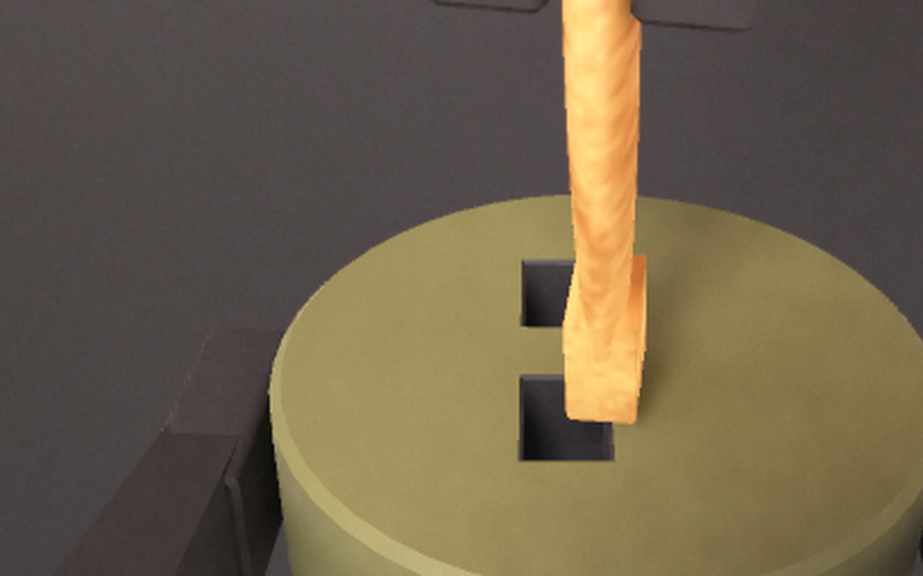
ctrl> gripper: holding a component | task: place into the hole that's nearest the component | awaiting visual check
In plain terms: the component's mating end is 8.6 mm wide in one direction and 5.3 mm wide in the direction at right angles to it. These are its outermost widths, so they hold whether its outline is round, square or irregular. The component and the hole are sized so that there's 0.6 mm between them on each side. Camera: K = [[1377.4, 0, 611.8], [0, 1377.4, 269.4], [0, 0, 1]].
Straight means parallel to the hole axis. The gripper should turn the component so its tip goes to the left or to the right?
So the tip goes to the left.
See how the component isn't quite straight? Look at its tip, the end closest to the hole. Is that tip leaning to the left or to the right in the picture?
Right
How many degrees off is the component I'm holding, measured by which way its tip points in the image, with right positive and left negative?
2.5°
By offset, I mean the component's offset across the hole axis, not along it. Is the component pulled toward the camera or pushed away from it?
pushed
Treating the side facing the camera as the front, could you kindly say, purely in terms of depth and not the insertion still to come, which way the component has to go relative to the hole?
Toward the front
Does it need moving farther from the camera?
No.
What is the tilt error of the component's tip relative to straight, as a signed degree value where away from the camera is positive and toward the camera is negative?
+6.2°
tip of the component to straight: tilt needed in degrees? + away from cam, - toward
-6.2°
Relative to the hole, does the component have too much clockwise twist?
Yes.
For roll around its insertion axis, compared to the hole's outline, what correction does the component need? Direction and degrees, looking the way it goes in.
Counterclockwise 8.4°
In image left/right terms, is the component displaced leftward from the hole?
No
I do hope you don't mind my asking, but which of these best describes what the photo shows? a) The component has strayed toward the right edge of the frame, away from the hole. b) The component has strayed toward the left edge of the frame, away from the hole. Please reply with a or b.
a
